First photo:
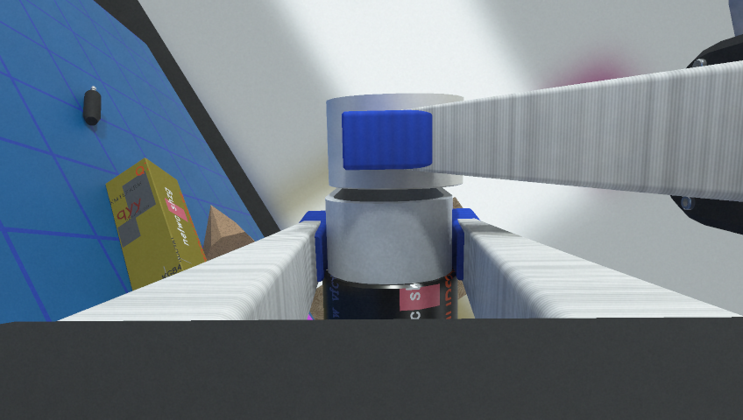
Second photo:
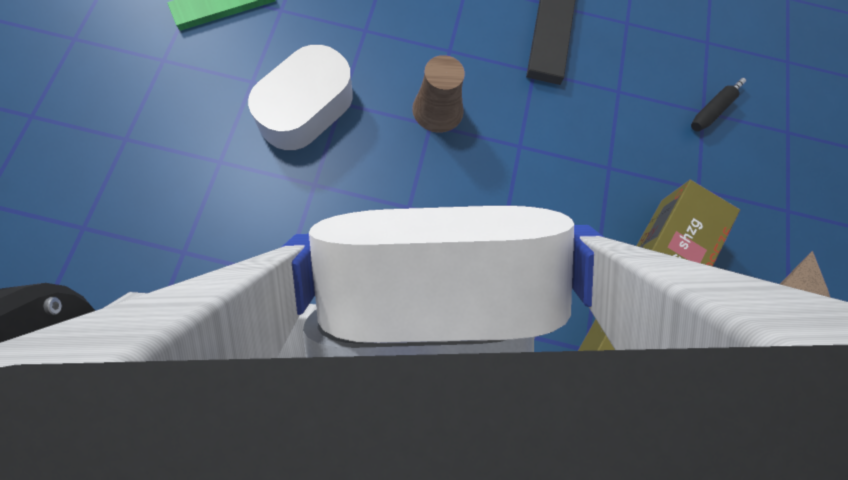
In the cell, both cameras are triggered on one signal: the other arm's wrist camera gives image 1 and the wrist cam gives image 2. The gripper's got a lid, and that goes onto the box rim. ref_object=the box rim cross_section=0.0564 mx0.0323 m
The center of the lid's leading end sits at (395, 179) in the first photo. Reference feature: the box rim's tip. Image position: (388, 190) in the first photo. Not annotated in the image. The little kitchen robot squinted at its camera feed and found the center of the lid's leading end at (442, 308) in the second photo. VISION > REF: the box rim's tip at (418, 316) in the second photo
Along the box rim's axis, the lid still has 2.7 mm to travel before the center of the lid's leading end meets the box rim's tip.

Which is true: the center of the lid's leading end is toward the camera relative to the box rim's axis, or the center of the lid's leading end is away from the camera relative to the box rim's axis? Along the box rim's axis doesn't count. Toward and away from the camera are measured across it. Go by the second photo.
toward
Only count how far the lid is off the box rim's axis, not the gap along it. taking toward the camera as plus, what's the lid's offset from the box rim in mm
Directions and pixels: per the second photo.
+2.2 mm
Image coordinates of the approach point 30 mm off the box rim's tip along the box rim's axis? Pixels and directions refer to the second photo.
(413, 197)
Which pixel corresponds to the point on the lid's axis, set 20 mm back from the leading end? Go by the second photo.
(440, 229)
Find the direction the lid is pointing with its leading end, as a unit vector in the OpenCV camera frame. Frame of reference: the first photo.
[0.02, 0.99, 0.14]
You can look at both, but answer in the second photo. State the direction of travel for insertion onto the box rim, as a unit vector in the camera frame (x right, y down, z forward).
[0.04, 0.97, 0.25]
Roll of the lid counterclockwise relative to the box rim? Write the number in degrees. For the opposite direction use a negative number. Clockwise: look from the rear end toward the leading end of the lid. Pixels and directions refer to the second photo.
-1
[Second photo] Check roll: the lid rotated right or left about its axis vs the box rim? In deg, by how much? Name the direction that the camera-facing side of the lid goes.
left, 1°
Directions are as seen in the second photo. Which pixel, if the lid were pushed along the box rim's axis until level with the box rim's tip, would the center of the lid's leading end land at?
(443, 319)
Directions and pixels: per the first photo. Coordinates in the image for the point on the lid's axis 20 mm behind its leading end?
(394, 111)
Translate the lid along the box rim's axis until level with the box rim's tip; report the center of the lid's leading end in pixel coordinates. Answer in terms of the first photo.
(395, 188)
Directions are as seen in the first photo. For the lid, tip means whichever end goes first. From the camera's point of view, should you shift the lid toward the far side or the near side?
The near side
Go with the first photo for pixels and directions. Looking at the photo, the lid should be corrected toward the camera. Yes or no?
Yes
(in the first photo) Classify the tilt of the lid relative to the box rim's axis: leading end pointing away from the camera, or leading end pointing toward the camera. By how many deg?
0°
